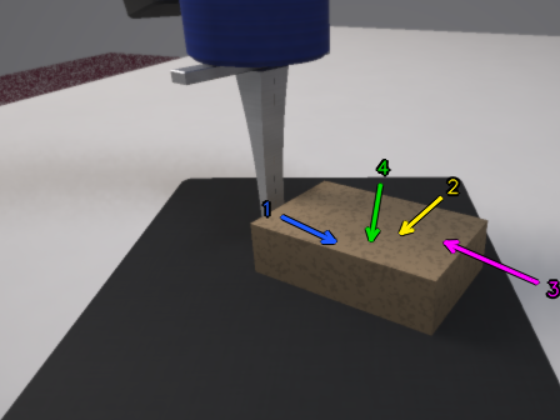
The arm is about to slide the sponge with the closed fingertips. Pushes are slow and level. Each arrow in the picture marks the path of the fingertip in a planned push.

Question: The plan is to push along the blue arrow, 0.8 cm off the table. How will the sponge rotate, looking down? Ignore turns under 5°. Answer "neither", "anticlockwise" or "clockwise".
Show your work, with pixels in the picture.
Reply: The push goes from (282, 217) to (333, 241).
In the picture, it goes mostly right.
The center of mass is at (369, 246). Projected to the push's height, it's at (369, 257).
The push's line passes through the center of mass.
Pushing right, through the center of mass, slides it with almost no turn.
Answer: neither
